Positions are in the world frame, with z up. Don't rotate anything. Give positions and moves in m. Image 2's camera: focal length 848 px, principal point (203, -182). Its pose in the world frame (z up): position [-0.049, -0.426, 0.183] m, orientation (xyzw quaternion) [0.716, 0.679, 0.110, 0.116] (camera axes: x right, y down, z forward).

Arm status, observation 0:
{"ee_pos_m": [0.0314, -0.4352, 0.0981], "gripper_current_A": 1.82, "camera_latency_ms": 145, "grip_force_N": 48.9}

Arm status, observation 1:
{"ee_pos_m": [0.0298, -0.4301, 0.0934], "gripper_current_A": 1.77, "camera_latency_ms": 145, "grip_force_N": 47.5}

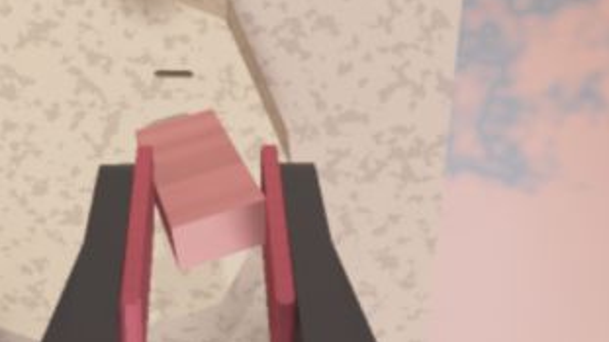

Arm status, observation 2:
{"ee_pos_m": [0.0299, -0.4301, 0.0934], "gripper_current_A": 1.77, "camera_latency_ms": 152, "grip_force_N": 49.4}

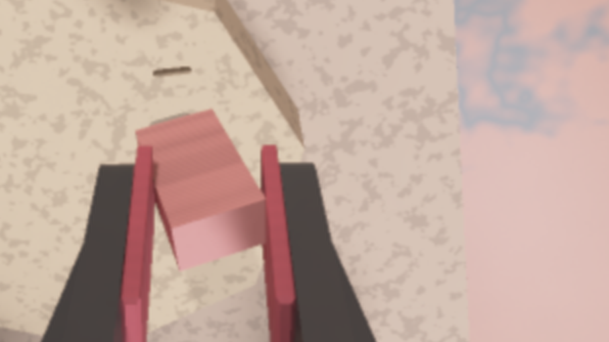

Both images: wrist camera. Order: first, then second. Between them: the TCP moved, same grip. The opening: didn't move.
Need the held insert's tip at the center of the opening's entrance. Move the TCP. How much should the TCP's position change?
[0.0001, 0.0000, -0.0121]

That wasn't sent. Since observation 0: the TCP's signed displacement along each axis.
[-0.0015, 0.0051, -0.0047]

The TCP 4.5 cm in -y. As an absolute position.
[0.0299, -0.4751, 0.0934]
